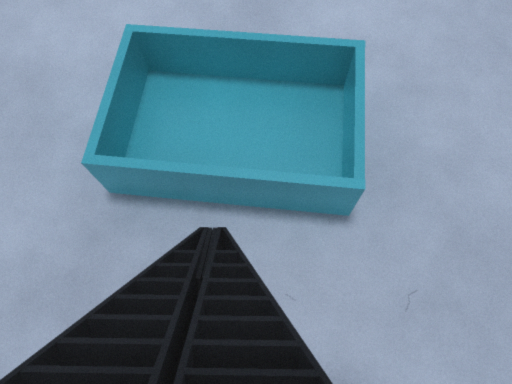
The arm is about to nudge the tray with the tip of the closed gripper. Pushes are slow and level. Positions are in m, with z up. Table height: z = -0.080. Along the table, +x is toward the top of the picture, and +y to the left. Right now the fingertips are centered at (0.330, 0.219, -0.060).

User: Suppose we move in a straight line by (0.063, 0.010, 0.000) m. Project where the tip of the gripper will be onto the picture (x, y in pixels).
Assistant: (197, 103)

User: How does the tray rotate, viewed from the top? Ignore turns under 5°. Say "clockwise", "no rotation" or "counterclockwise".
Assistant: clockwise
